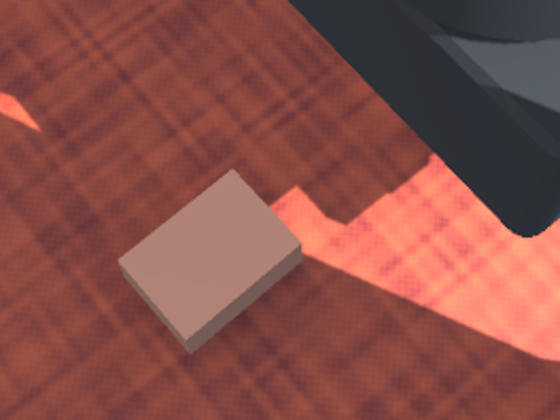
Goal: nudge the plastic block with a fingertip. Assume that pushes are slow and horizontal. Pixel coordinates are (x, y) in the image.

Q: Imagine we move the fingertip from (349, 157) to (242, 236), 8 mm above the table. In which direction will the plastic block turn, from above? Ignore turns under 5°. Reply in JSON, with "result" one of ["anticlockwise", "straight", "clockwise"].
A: {"result": "straight"}
